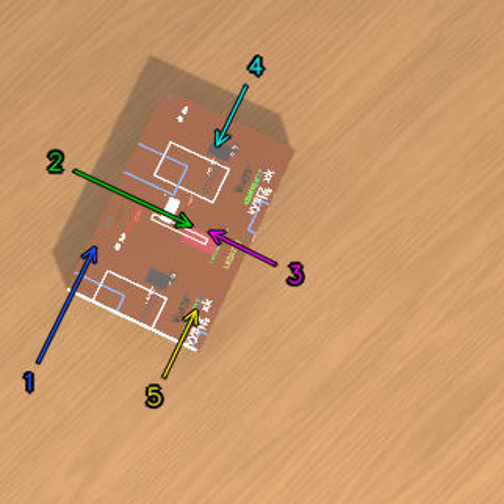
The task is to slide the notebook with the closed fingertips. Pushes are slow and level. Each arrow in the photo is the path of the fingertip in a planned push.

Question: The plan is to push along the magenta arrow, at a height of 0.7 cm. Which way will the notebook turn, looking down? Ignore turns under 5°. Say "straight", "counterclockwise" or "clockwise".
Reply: straight
